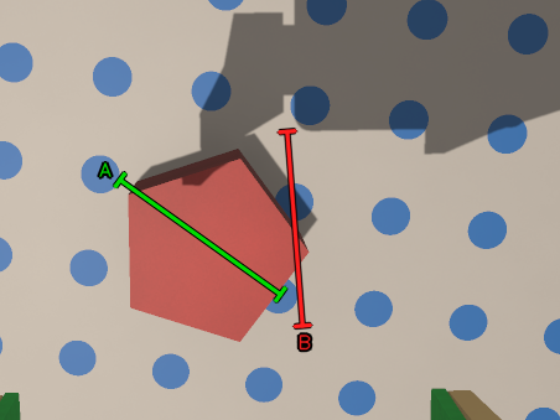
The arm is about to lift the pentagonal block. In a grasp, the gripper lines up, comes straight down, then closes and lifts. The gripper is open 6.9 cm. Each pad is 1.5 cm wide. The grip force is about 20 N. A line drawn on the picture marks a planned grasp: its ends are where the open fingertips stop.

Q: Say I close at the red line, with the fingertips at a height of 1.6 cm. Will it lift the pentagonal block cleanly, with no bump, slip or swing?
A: No.
